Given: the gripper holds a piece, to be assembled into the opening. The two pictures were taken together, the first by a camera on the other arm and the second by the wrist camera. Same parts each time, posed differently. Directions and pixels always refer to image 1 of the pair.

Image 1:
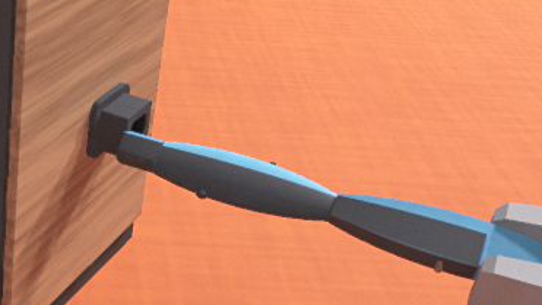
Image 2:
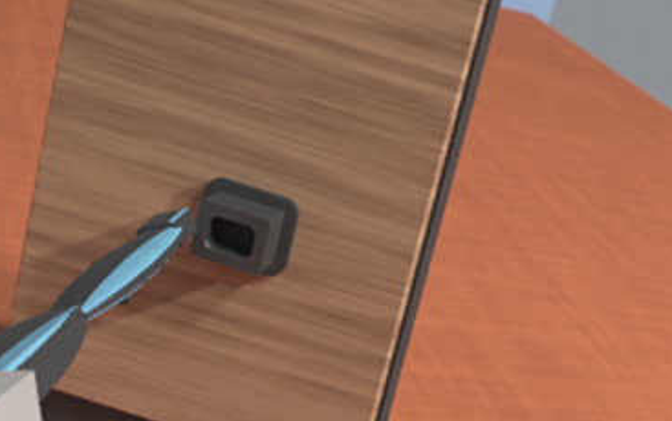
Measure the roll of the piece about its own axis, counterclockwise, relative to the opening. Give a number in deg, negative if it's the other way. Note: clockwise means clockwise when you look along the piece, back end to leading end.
29
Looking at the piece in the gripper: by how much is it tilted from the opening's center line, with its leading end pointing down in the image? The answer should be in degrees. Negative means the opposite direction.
2
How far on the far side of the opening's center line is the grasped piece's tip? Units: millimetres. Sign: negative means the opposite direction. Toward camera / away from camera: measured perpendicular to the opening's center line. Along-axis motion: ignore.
-7.5
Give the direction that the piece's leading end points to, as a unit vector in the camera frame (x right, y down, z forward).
[-0.91, -0.29, 0.30]

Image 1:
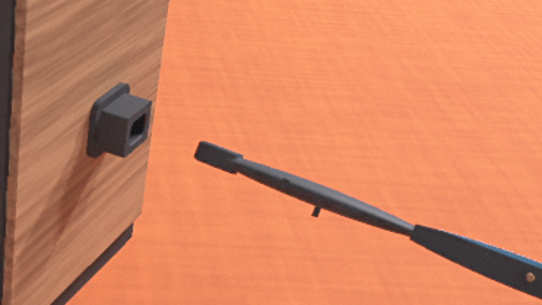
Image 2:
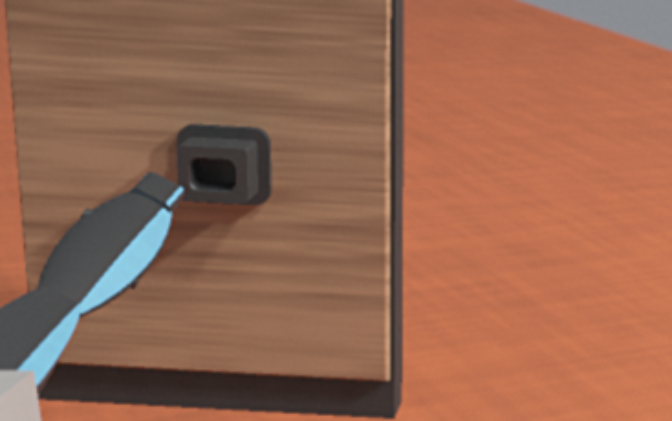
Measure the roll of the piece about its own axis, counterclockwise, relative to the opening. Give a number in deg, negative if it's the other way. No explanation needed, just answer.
-28
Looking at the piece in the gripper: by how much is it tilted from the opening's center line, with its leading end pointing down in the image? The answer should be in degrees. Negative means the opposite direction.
-3
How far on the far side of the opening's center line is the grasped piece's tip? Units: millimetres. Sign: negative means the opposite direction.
-3.4
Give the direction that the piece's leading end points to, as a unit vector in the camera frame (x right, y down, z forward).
[-0.87, -0.37, 0.33]

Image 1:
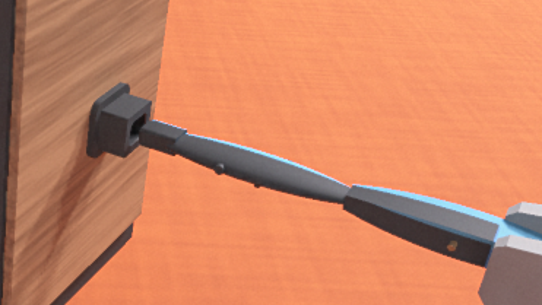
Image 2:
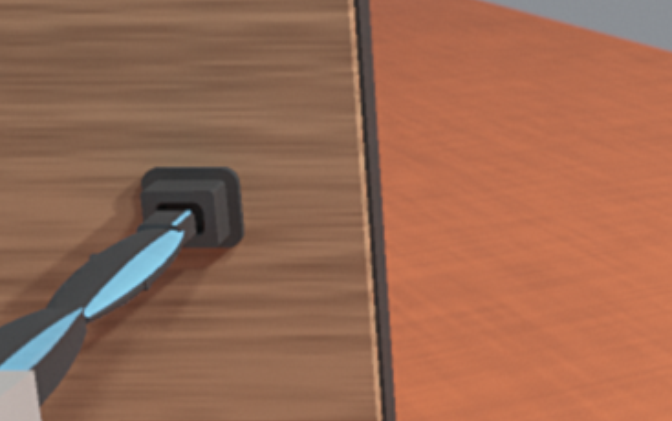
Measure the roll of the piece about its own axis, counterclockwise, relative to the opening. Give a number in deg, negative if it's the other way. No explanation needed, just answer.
0
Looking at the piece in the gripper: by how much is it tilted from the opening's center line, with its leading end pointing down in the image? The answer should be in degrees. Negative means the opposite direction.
0
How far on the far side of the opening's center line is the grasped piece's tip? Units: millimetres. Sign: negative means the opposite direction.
0.0
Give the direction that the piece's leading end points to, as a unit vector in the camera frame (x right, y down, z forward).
[-0.87, -0.31, 0.39]

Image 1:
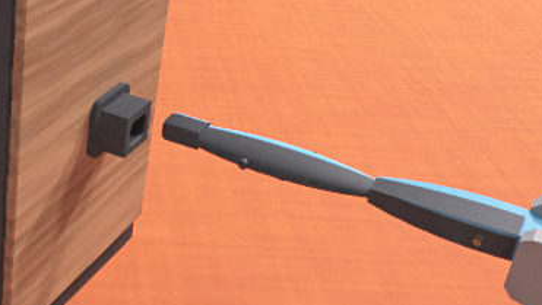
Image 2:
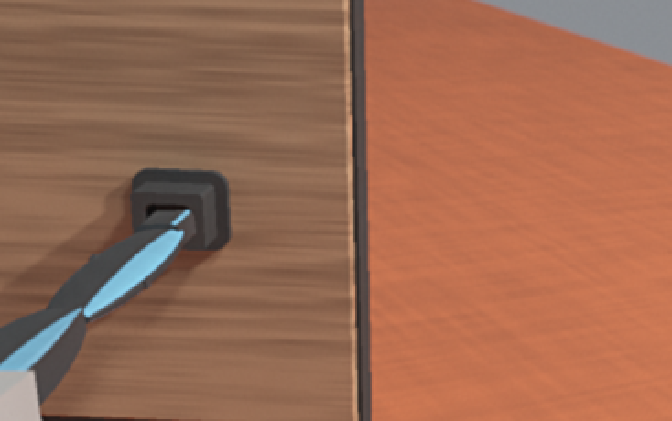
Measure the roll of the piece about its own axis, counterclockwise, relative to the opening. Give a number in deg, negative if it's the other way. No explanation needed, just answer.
4
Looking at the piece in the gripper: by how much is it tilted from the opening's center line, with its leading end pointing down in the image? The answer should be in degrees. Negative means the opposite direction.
0
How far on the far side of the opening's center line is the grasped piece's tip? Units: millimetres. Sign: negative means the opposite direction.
2.0
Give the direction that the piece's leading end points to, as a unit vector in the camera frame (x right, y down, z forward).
[-0.87, -0.31, 0.39]
